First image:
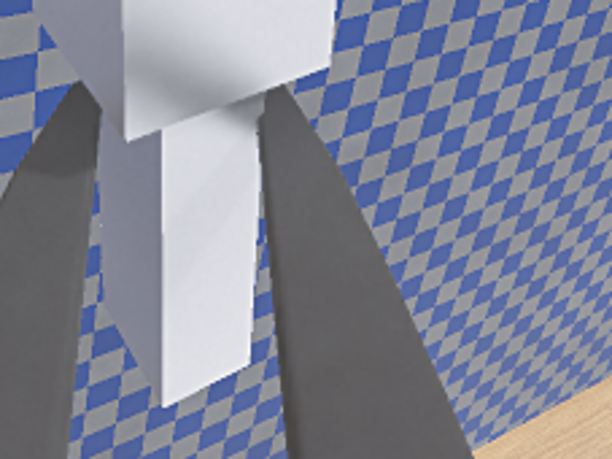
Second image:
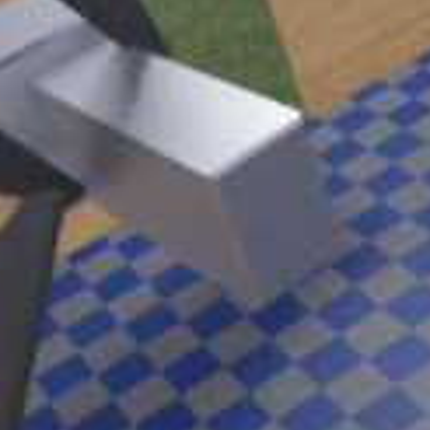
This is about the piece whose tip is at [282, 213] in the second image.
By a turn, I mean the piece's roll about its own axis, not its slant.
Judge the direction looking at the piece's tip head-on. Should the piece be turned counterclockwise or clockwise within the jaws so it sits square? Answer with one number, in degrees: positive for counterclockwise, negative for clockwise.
29
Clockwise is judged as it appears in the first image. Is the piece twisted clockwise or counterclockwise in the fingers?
Counterclockwise
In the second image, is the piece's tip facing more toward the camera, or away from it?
Toward
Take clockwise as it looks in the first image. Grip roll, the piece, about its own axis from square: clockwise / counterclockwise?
Counterclockwise
